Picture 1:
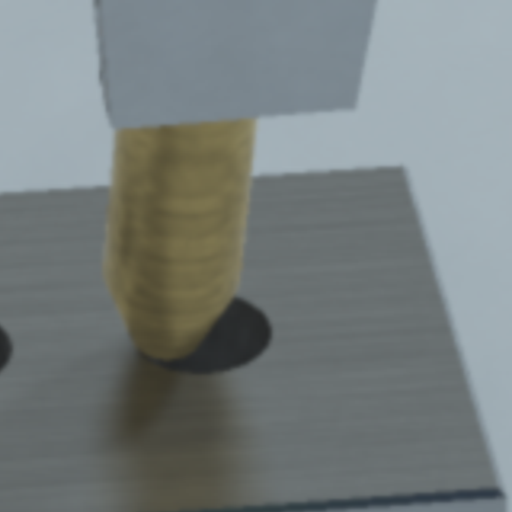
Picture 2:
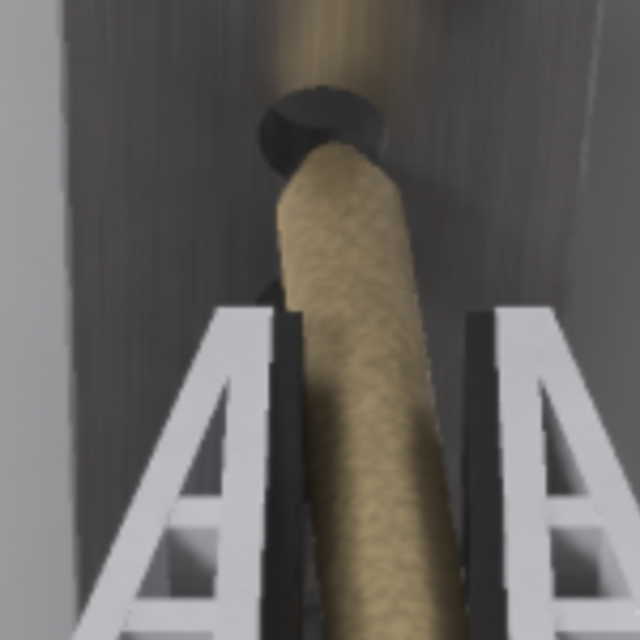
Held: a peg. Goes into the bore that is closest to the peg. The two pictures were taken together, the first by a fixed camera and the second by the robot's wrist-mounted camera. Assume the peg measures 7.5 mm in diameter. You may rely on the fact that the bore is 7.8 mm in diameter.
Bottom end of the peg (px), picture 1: (164, 336)
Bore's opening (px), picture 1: (201, 332)
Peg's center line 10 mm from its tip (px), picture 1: (179, 193)
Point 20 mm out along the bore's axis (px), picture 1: (199, 20)
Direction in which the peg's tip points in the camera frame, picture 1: [-0.07, 0.80, 0.59]
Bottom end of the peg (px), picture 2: (334, 169)
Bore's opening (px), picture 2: (323, 137)
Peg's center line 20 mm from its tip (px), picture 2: (362, 376)
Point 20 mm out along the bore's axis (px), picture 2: (318, 365)
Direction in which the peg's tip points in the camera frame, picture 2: [-0.09, -0.61, 0.79]
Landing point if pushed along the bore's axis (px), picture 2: (334, 165)
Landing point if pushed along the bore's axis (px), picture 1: (164, 342)

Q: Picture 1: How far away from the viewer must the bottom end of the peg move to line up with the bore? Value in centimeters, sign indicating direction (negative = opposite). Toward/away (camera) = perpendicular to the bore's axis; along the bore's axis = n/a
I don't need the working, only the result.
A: 0.09

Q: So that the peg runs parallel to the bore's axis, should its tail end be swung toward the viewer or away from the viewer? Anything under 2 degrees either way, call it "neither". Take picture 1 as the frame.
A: Away

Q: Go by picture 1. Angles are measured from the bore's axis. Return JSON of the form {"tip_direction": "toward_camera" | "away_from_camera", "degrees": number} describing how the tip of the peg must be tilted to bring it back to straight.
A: {"tip_direction": "toward_camera", "degrees": 4}

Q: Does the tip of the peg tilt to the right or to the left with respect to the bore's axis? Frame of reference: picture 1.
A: Left

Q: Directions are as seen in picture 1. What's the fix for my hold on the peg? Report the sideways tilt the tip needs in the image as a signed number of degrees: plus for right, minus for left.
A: 5°

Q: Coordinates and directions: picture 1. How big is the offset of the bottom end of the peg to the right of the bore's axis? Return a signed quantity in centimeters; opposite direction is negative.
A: -0.20

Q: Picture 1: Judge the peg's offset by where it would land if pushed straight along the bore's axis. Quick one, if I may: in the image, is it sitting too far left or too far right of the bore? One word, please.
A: left
